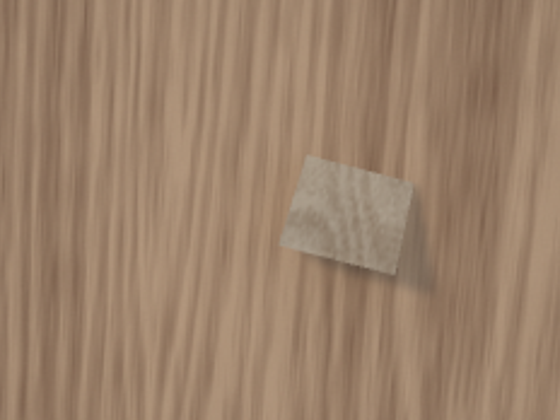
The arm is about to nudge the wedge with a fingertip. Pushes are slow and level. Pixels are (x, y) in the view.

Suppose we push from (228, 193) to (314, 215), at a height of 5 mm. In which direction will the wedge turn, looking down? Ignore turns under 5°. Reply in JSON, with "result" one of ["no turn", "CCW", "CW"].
{"result": "no turn"}
